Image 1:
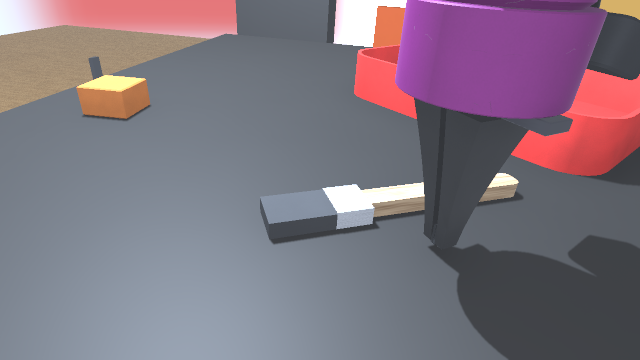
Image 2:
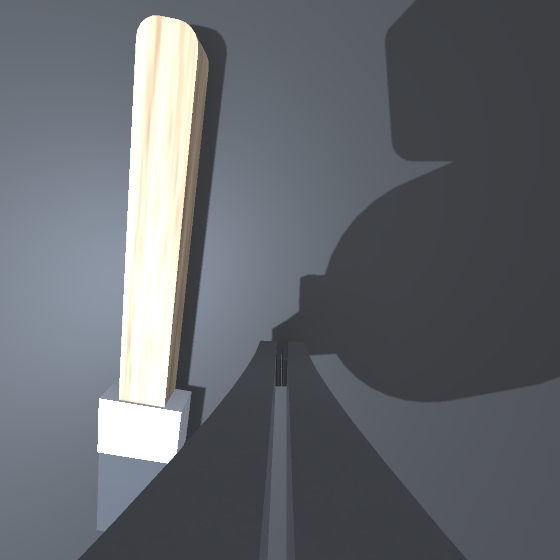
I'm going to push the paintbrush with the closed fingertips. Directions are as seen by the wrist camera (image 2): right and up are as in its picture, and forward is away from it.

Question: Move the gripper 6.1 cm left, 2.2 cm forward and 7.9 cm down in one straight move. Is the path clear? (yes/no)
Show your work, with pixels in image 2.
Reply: Path of the gripper's tip: (281, 352) to (151, 510)
Height above the table: 0.6 cm to 0.6 cm
After 5.7 cm, a finger hits the paintbrush at (177, 447).
Answer: no

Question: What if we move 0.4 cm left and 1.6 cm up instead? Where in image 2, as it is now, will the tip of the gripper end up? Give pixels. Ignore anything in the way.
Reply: (272, 311)
